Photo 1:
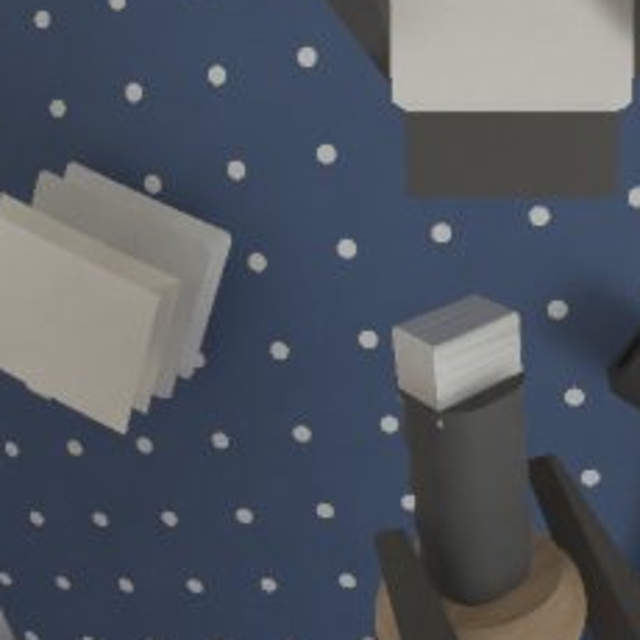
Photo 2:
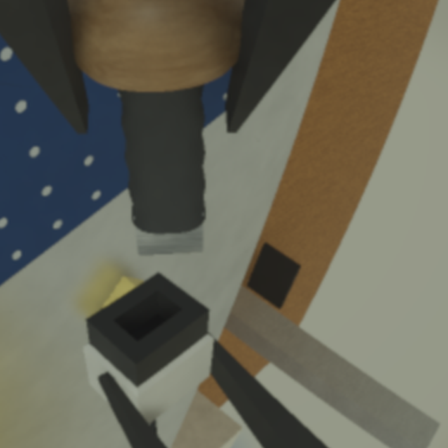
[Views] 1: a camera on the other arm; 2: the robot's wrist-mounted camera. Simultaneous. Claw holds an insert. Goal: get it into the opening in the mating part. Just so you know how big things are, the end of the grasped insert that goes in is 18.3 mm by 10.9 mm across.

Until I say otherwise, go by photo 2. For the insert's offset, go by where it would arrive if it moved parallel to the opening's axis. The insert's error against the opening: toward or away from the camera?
Away
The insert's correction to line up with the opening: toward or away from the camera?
Toward
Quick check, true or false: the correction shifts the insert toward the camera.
True
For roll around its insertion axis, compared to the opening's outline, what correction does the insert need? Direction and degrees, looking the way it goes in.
Counterclockwise 43°
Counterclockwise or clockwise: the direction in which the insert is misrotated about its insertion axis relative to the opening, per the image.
clockwise
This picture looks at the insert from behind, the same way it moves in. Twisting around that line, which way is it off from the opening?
Clockwise.
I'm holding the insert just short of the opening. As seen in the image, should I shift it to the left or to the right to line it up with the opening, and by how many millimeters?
To the left, 7 mm
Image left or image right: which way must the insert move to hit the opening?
Image left
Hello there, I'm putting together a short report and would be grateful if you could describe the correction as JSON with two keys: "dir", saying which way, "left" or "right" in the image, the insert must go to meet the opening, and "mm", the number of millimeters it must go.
{"dir": "left", "mm": 7}
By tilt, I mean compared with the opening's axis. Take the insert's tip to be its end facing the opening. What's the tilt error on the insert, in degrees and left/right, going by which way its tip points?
3° right
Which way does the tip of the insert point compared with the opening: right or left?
Right
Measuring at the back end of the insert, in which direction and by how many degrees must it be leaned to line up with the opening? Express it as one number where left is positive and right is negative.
-3°
